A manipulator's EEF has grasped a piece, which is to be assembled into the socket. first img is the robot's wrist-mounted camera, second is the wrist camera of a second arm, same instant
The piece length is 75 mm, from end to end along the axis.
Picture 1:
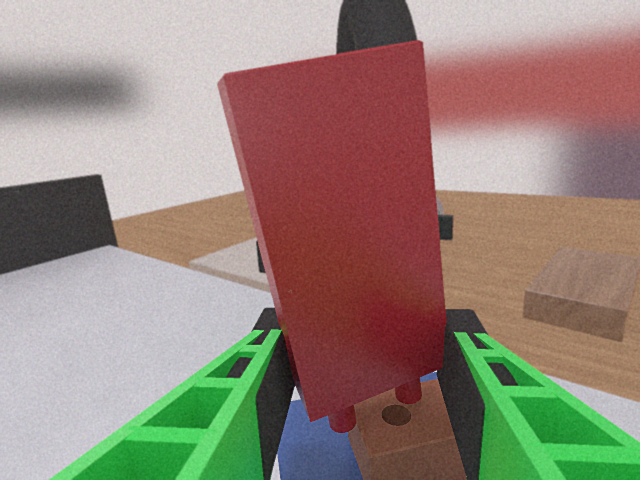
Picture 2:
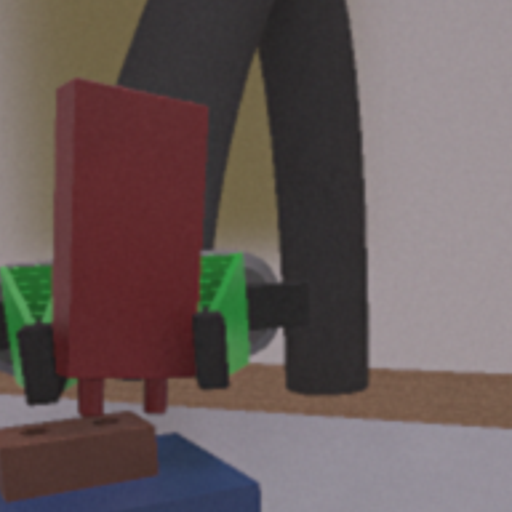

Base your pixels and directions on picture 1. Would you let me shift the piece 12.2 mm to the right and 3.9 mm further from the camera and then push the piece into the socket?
Not yet. Tilt the piece's upper end 6° to the right and 5° further from the camera, pivoting on its tip. Twist it 6° clockwise, as seen from its upper end. Then make that move, and slide it straight in.
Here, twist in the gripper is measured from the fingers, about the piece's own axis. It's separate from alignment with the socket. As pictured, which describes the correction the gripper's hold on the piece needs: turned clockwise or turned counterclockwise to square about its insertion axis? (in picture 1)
It needs to be turned clockwise.
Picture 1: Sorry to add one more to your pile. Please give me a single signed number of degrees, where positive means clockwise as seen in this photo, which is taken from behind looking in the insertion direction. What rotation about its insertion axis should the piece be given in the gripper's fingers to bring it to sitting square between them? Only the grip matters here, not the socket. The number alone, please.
24
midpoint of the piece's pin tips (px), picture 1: [376, 409]
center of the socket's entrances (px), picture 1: [429, 407]
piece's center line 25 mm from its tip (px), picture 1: [361, 317]
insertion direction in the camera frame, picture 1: [0.07, 0.95, 0.29]
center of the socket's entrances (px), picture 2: [71, 426]
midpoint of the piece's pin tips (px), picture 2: [123, 414]
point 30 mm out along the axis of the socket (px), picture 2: [59, 302]
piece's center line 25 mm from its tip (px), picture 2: [126, 312]
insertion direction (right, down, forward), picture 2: [0.03, 0.97, 0.24]
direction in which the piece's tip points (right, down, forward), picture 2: [-0.07, 0.99, 0.15]
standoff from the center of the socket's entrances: 1.5 mm
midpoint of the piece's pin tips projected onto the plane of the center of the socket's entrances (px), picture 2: [123, 420]
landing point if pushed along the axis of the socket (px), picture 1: [377, 415]
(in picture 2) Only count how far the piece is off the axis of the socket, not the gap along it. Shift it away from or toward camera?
Toward
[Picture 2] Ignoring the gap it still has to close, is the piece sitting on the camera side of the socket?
No
